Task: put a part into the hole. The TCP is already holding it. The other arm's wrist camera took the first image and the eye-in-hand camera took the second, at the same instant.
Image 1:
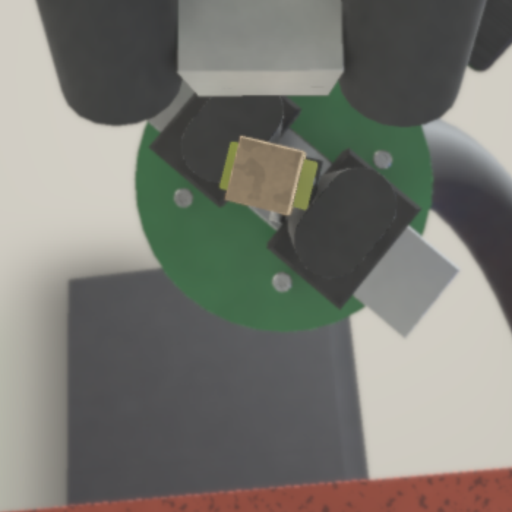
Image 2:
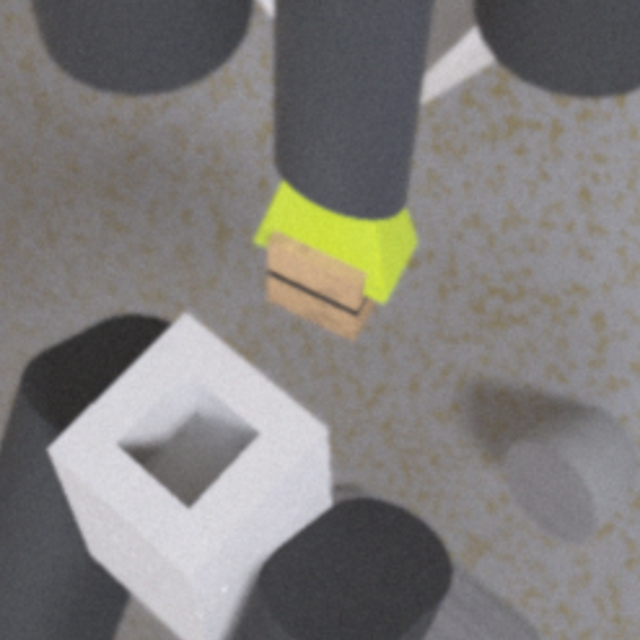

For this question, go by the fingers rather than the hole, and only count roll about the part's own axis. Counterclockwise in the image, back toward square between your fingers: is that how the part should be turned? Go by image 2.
Yes
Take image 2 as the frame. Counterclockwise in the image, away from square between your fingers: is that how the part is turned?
No
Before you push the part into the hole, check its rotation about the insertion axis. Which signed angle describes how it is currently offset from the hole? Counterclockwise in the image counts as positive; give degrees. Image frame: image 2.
+14°
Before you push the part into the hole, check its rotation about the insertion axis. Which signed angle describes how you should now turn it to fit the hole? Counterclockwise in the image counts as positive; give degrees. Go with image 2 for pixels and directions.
-14°
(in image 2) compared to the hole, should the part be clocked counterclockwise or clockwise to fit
clockwise
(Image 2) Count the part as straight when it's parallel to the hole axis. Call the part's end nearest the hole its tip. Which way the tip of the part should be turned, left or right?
It should be turned to the right.
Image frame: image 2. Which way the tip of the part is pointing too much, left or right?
It points too much to the left.
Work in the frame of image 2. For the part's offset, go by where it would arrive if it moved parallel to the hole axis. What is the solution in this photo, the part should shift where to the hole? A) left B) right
A
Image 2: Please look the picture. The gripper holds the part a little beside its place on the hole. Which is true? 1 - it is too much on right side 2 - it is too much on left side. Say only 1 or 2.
1
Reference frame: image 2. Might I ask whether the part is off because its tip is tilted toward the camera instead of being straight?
No
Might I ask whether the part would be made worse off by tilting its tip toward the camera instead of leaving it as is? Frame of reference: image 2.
No
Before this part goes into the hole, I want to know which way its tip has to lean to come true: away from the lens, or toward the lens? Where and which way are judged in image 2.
Toward the lens
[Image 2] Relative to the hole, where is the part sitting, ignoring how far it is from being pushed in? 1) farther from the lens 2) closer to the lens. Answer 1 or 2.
1
